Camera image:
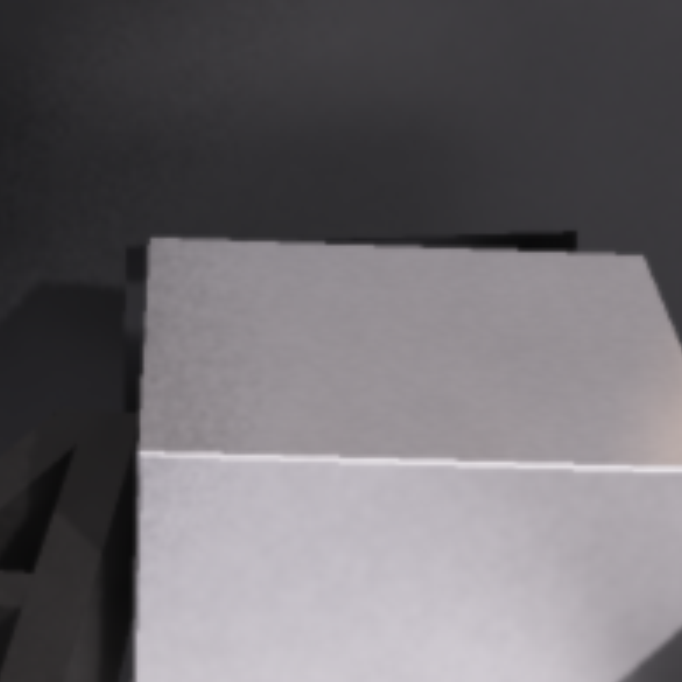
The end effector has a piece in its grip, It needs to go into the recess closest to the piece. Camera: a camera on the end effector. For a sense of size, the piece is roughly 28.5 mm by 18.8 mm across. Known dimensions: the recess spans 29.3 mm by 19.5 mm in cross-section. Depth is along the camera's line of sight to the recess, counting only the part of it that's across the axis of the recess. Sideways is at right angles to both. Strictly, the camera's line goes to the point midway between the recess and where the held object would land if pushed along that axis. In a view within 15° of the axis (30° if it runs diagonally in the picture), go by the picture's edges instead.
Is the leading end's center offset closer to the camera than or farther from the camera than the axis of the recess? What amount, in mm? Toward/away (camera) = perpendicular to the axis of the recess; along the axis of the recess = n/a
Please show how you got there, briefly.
Leading end at (388, 394), recess at (350, 381)
Gap along the axis ≈ 14.9 mm
Pushed straight in, it lands at (338, 307)
Its miss has a component of 70.5 px closer to the camera
Scale that way ≈ 14.2 px/mm
Offset = 70.5 / 14.2 = 5.0 mm
So: closer, 5.0 mm
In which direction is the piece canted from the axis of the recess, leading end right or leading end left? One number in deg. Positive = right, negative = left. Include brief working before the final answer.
Leading end at (388, 394)
20 mm back along its center line: (411, 548)
If it were straight, that would be at (469, 536)
The difference has a component of 56.6 px left
At about 19.15 px/mm, that's 56.6 / 19.15 = 3.0 mm
Its back end leans asin(3.0 / 20) = 9° that way, so its leading end points right
So: 9
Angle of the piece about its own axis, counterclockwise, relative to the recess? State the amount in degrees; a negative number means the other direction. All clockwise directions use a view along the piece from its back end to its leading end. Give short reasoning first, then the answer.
Across its leading end, its midline runs from (145, 386) to (627, 401)
Matched to the recess, that would run from (145, 390) to (627, 397)
So it's rolled about 1° clockwise
So: -1
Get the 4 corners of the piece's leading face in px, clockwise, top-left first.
(149, 236), (642, 254), (612, 542), (141, 530)
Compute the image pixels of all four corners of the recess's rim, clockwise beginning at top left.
(125, 246), (577, 231), (558, 507), (124, 531)
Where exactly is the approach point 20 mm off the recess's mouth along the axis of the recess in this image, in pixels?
(419, 508)
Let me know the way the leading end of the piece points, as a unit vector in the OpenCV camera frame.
[-0.06, -0.39, 0.92]
